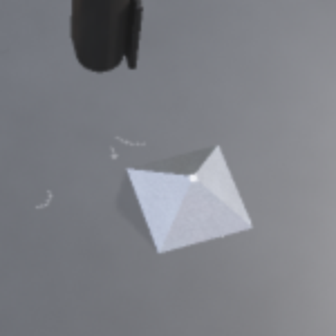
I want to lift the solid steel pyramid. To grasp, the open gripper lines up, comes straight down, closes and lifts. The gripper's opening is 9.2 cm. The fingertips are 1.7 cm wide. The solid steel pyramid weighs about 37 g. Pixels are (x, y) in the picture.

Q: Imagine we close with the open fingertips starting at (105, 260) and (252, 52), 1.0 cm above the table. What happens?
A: It slips out of the fingers as they lift.
